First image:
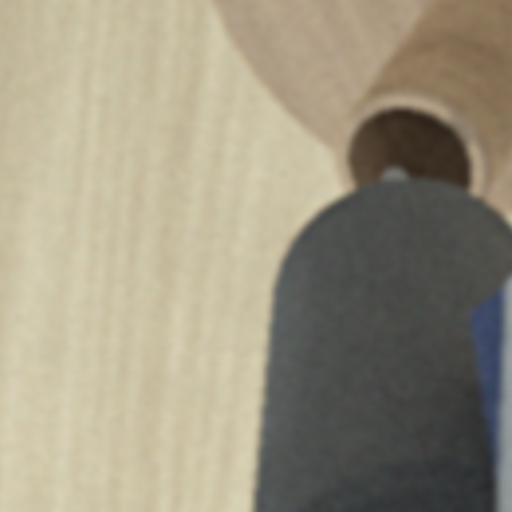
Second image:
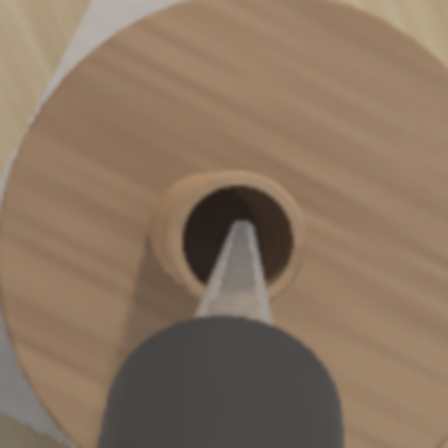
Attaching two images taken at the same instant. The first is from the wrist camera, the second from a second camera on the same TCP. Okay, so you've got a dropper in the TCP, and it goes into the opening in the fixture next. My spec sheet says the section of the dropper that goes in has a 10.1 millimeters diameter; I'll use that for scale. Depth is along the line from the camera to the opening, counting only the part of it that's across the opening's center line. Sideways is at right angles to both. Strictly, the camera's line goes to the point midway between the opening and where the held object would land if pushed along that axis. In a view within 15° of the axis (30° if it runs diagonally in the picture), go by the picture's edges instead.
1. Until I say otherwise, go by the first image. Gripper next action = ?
Tilt the dropper's tail end 9° to the left and 21° away from the viewer, pivoting on its tip. Move the dropper 1.0 mm toward the viewer. Then guide it straight in.
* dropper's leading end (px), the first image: (394, 180)
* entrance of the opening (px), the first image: (409, 166)
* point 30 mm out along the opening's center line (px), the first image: (285, 349)
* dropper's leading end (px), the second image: (242, 230)
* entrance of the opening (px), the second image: (237, 240)
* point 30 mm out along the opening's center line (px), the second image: (272, 252)
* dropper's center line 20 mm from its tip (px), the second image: (233, 324)
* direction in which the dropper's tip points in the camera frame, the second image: [0.00, -0.35, 0.94]
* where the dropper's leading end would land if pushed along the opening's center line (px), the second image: (241, 230)
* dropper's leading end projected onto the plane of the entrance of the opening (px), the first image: (399, 172)
